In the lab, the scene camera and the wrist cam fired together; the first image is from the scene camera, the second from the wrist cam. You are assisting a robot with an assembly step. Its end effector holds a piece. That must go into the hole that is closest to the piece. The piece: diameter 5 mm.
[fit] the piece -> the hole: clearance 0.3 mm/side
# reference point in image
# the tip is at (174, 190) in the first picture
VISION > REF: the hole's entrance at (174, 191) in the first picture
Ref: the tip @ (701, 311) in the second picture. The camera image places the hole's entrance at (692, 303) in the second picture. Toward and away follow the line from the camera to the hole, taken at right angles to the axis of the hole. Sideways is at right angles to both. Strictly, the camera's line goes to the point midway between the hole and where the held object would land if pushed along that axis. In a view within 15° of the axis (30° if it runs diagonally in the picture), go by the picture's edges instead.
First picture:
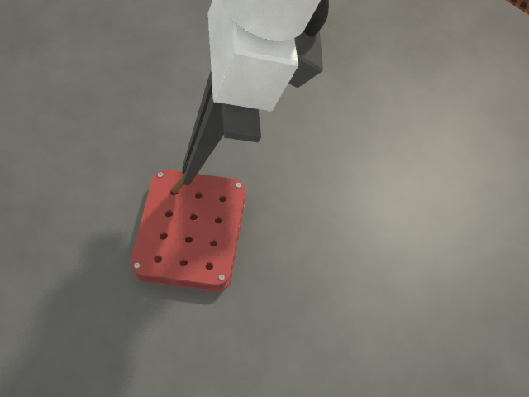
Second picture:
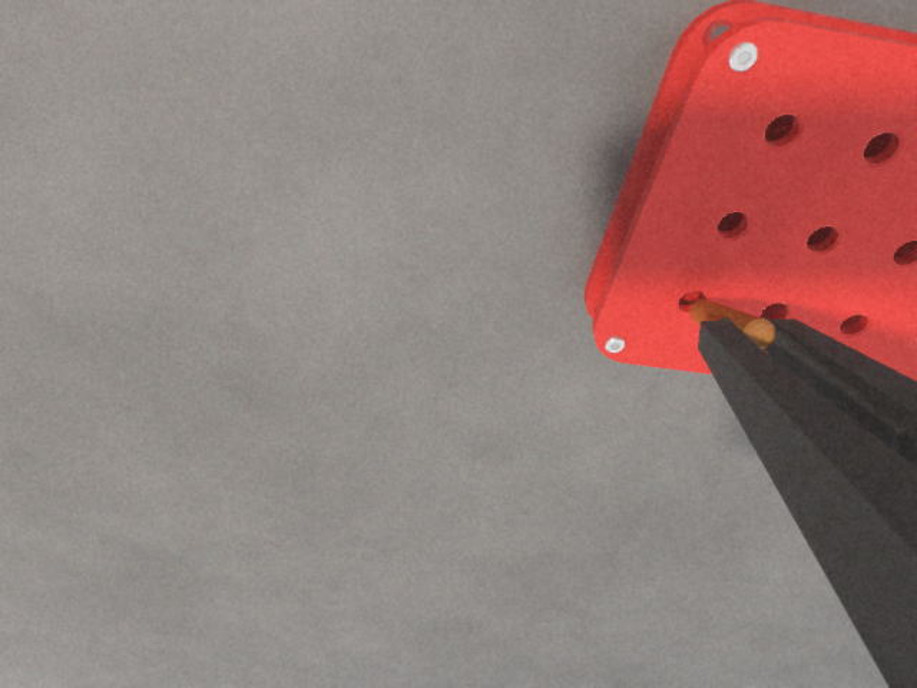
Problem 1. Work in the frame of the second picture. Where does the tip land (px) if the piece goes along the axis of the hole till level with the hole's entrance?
(696, 301)

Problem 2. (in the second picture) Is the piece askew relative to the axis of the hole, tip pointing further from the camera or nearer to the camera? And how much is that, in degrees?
further, 27°

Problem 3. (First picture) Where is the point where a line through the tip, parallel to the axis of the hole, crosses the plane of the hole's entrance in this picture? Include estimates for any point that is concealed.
(174, 192)

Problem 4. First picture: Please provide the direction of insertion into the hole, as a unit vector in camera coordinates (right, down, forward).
[-0.03, 0.49, 0.87]

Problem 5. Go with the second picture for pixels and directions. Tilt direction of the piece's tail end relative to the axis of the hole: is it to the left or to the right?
right

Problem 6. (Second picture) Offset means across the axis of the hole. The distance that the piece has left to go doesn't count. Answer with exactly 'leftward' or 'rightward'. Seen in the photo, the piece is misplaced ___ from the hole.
rightward

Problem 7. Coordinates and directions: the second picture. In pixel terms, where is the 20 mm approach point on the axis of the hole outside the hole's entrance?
(724, 370)

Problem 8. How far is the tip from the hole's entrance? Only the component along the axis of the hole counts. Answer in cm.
0.32 cm

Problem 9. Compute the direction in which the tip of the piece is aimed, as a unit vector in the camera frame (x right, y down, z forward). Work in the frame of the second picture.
[0.05, -0.19, 0.98]

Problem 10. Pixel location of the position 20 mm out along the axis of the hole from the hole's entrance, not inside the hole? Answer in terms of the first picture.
(171, 177)

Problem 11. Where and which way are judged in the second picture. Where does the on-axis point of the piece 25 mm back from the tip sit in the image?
(754, 332)

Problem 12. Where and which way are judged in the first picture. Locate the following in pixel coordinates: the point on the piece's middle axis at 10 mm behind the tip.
(179, 183)
